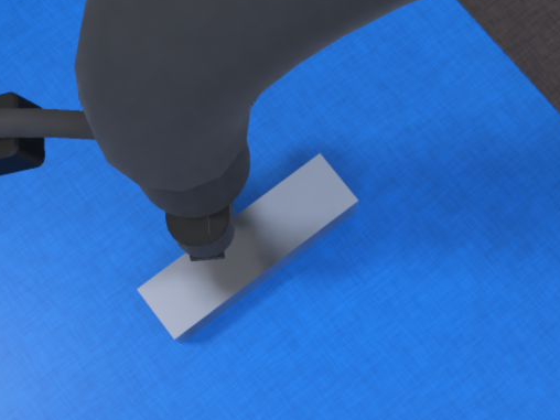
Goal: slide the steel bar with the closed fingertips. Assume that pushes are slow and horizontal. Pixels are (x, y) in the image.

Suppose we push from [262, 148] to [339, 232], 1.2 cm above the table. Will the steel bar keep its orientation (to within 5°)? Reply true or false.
false
